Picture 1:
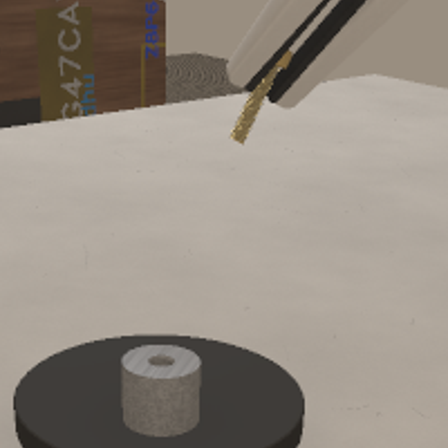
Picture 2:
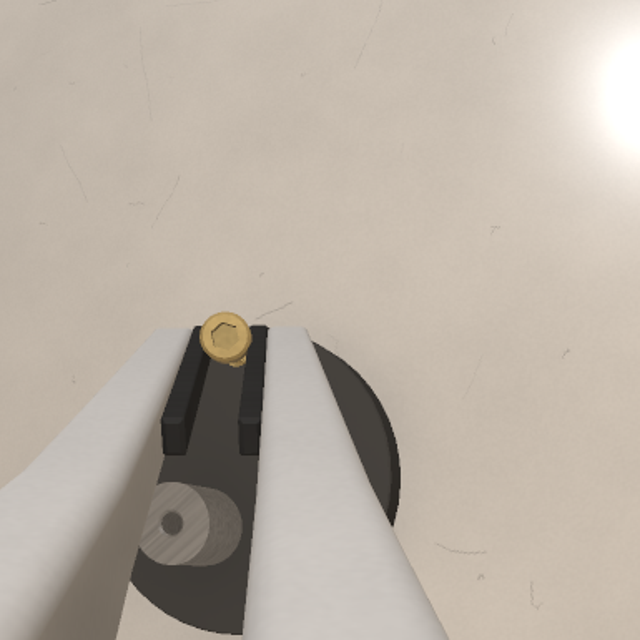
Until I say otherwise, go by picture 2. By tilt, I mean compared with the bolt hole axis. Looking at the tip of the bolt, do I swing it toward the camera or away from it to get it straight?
Toward

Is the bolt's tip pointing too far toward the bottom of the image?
No

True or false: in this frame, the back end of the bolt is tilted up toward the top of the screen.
False

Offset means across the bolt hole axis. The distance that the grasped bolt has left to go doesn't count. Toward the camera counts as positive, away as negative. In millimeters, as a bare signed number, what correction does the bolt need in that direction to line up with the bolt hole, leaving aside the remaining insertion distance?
-26.5

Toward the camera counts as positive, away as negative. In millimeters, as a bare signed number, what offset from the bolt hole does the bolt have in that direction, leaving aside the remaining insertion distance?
26.5

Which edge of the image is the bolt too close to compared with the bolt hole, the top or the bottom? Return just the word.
top

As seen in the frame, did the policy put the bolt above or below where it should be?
Above
